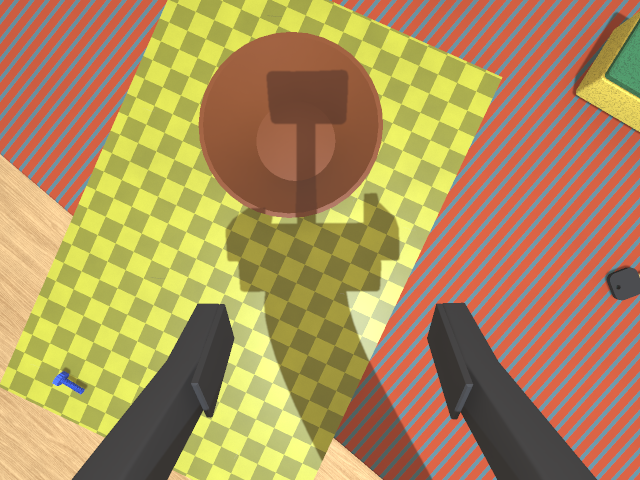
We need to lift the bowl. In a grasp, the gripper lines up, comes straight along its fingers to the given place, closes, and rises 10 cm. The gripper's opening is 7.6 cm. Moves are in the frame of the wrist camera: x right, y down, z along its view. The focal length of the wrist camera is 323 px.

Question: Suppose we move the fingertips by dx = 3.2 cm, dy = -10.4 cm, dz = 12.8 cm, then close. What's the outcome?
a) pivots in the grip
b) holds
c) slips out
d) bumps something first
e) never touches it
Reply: a

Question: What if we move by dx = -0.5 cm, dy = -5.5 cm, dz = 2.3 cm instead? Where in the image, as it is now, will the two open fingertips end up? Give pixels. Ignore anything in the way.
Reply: (232, 186) and (401, 184)

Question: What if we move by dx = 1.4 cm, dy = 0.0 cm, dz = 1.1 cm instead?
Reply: (271, 314) and (455, 314)

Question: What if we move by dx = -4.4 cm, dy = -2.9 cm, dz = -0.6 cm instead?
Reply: (104, 244) and (312, 242)

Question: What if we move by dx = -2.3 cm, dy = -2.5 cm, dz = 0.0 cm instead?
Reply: (171, 255) and (370, 254)

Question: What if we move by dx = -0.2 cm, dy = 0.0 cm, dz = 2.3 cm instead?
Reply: (239, 308) and (408, 308)

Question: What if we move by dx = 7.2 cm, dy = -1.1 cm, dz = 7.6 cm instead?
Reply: (380, 273) and (505, 272)

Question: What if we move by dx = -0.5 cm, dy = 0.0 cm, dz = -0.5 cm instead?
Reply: (212, 324) and (421, 324)

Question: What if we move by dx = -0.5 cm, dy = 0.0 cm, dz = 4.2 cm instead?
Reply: (243, 300) and (392, 300)
